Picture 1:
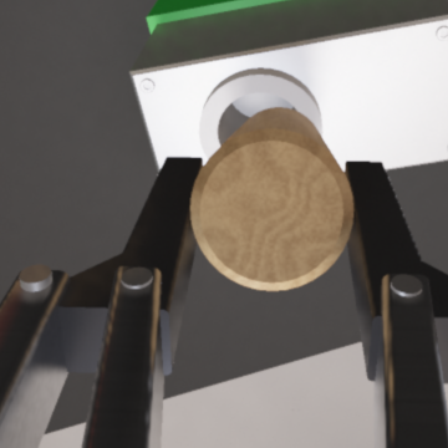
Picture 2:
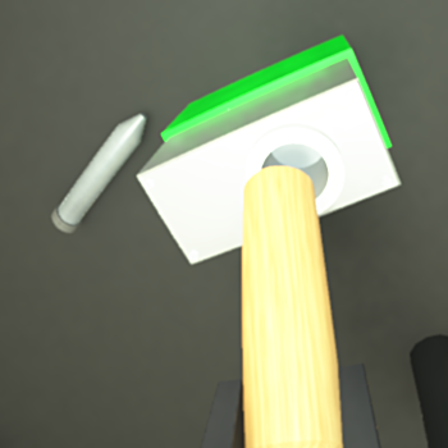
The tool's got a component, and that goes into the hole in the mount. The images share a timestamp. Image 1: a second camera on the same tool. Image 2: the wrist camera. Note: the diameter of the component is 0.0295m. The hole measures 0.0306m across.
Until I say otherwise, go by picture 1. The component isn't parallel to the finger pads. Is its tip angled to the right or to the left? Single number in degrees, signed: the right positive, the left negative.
1
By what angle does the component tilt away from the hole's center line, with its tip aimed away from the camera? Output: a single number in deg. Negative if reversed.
21
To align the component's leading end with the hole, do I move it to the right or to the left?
Left
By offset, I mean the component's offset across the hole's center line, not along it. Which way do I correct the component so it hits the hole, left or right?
left
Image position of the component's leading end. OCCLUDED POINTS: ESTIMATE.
(278, 150)
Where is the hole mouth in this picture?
(260, 133)
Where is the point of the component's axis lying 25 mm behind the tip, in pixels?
(277, 159)
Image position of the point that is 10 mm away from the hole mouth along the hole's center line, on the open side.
(259, 145)
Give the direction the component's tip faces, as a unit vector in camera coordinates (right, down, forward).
[0.04, -0.04, 1.00]
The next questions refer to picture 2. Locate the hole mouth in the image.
(294, 175)
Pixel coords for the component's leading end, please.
(278, 188)
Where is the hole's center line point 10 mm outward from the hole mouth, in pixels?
(293, 184)
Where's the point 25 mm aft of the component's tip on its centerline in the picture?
(281, 235)
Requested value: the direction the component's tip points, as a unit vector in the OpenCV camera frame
[-0.09, -0.68, 0.73]
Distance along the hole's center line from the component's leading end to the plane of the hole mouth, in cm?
1.25 cm
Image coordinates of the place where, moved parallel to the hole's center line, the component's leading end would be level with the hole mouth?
(280, 176)
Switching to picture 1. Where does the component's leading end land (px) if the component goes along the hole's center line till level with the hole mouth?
(279, 134)
